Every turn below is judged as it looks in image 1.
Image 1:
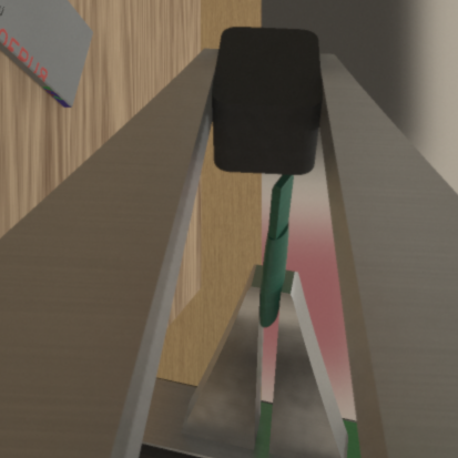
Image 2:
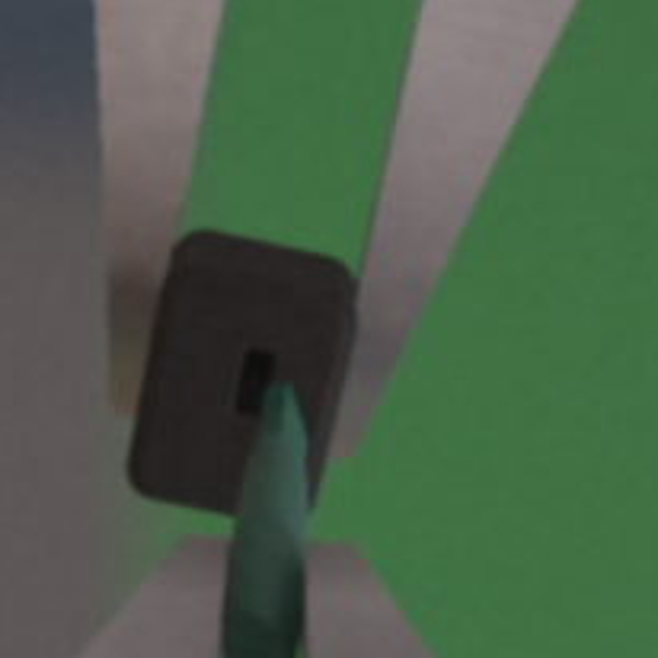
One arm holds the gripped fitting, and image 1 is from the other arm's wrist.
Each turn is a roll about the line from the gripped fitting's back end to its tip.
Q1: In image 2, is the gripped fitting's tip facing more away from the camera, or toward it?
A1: Away
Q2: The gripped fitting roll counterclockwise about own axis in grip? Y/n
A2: No
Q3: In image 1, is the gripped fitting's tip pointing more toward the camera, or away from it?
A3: Toward
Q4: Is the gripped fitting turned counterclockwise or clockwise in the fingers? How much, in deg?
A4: 19.5° clockwise
